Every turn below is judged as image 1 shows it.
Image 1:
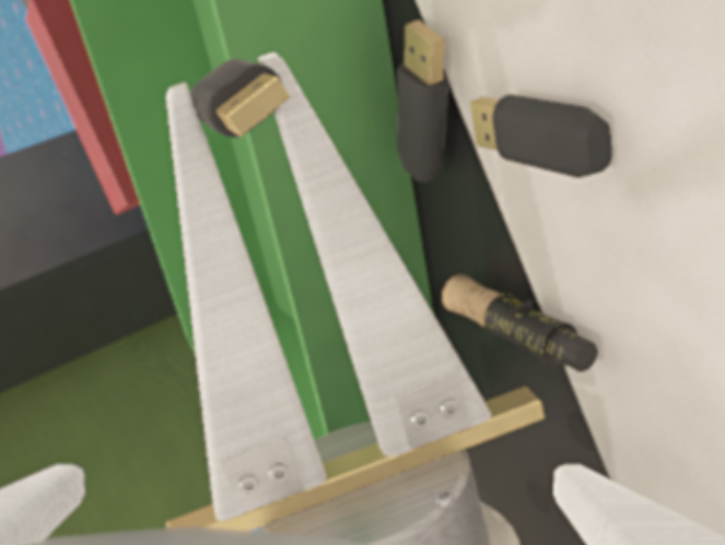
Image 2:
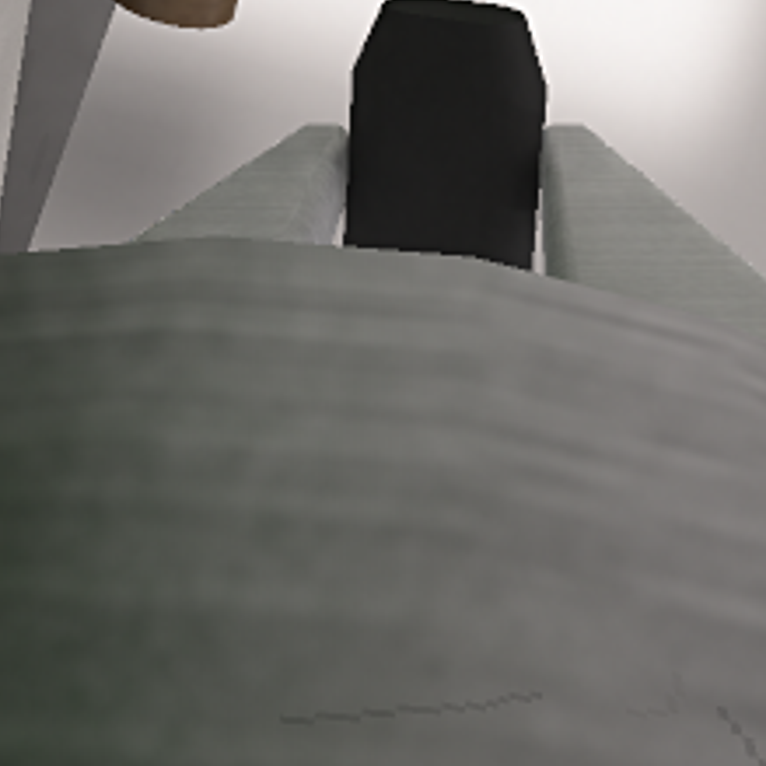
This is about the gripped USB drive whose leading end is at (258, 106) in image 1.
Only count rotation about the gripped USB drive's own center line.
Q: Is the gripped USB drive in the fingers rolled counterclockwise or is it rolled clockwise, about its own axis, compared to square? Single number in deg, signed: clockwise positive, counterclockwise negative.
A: -18
